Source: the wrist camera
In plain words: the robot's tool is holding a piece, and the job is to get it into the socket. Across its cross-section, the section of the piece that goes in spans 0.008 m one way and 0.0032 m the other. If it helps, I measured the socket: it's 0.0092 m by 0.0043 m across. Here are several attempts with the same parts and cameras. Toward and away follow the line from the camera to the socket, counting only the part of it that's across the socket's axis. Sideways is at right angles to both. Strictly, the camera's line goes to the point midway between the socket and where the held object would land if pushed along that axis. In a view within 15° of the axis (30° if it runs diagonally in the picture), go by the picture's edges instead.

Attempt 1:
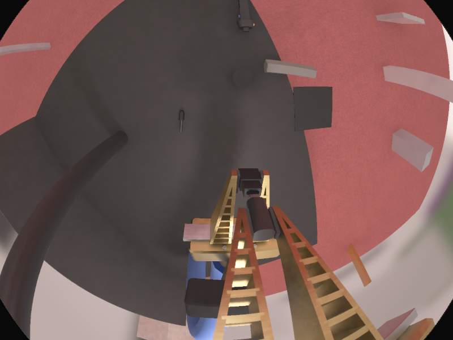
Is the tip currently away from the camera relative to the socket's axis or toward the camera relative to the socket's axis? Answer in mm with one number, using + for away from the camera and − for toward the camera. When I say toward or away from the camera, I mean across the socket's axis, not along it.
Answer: 0.0
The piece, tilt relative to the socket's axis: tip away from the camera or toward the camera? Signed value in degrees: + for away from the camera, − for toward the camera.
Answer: 0.0
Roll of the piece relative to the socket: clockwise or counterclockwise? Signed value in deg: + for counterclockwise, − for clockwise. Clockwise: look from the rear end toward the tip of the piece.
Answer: 0.0
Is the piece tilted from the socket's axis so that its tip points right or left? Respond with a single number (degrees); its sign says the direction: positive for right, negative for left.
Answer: 0.0
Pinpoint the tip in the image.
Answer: (253, 195)
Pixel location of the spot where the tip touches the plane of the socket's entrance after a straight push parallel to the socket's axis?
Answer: (252, 192)

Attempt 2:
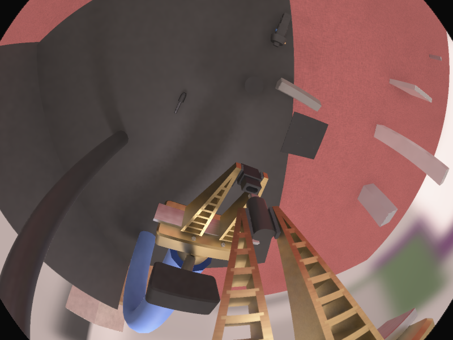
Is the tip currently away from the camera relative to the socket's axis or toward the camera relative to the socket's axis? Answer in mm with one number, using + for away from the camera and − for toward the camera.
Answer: 0.0
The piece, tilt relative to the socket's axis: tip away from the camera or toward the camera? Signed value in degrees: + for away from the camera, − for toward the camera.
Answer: 0.1
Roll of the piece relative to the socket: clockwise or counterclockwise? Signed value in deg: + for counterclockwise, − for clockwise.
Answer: 0.0
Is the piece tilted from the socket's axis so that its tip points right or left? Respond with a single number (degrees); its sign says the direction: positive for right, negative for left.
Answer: 0.1
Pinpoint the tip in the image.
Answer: (253, 195)
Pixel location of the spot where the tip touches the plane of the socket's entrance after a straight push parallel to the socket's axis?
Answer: (252, 189)

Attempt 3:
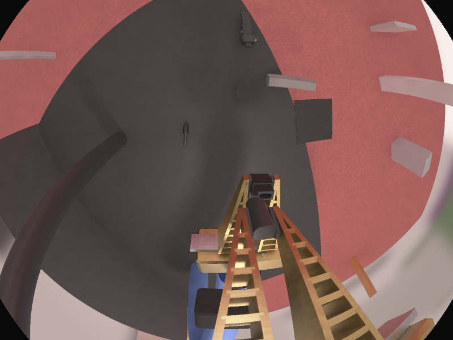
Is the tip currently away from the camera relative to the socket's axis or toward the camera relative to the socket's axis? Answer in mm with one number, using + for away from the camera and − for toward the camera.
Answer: -3.6
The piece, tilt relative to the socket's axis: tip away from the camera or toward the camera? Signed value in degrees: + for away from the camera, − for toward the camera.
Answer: -0.5
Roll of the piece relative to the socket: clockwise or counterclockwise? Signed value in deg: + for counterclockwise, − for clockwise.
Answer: 4.7
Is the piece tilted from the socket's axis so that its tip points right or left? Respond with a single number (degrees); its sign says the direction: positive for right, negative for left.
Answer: -1.0
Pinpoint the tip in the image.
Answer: (252, 197)
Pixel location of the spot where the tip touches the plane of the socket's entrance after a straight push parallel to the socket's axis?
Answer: (252, 196)

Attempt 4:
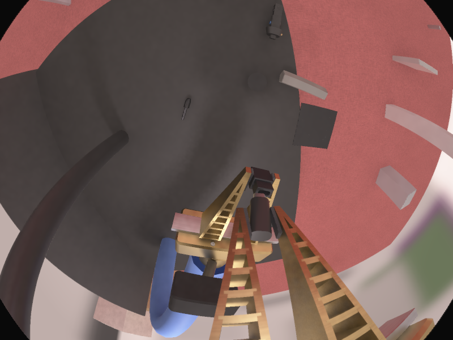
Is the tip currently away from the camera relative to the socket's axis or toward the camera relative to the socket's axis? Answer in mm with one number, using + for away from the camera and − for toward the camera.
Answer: -2.4
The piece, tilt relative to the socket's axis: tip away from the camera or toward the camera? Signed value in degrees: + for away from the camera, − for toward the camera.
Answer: -0.1
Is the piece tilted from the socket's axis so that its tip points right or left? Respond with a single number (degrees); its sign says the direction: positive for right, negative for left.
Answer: 8.8
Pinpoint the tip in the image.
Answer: (259, 194)
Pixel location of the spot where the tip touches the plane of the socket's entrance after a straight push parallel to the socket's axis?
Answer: (258, 192)

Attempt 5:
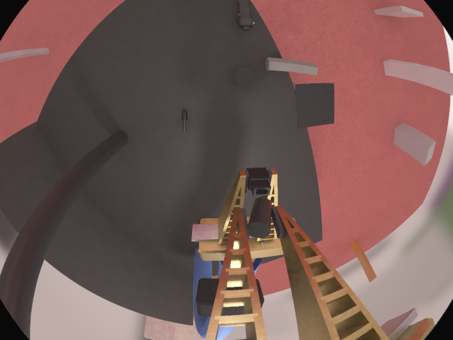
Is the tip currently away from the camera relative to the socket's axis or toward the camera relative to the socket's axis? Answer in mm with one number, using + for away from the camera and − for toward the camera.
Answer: 2.5
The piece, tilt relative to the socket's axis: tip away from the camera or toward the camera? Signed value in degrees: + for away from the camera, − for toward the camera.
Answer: 17.7
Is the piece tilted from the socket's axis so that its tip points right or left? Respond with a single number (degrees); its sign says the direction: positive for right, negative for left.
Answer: 12.2
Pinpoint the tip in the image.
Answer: (263, 199)
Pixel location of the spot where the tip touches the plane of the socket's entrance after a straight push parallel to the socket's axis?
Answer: (261, 195)

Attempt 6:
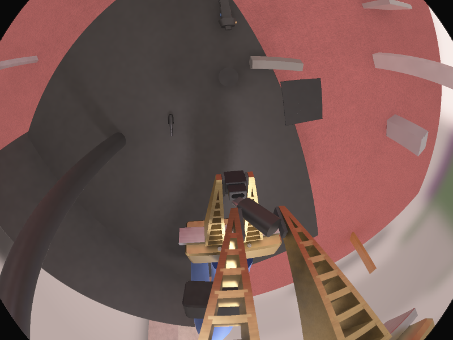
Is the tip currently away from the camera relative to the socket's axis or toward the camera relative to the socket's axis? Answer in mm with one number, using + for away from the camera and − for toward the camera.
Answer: -2.2
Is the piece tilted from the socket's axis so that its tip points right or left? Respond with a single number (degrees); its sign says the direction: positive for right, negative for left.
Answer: -31.8
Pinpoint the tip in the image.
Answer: (236, 200)
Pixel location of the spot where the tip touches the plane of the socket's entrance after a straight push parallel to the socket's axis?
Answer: (234, 194)

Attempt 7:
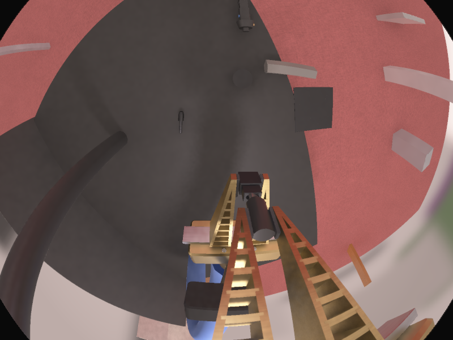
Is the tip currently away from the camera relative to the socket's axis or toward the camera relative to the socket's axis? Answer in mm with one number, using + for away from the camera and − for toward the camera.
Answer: -1.1
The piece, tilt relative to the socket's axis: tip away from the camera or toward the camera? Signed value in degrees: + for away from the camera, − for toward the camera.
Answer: 0.0
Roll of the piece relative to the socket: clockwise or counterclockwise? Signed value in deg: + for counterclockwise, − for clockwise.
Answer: -32.0
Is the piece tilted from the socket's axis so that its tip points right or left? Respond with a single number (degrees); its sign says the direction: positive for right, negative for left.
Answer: 0.1
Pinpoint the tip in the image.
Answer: (253, 195)
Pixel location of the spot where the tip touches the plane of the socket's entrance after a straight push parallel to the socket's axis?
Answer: (253, 195)

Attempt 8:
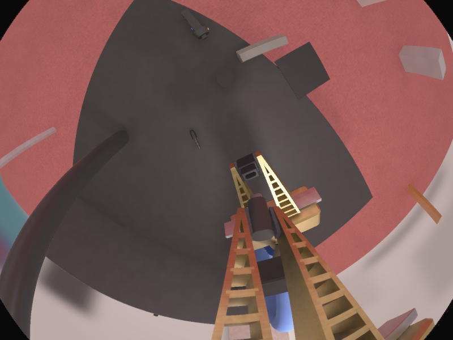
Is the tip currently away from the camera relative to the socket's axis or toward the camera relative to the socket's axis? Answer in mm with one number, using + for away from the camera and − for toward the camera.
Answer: 1.2
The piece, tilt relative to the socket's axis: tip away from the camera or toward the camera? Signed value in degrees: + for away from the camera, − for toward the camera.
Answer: -1.4
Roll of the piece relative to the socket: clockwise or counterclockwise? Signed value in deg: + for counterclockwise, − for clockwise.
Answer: -11.5
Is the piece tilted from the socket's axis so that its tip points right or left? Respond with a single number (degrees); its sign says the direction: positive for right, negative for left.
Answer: 2.6
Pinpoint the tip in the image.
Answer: (255, 195)
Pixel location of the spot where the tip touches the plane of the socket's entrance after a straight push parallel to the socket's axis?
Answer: (250, 176)
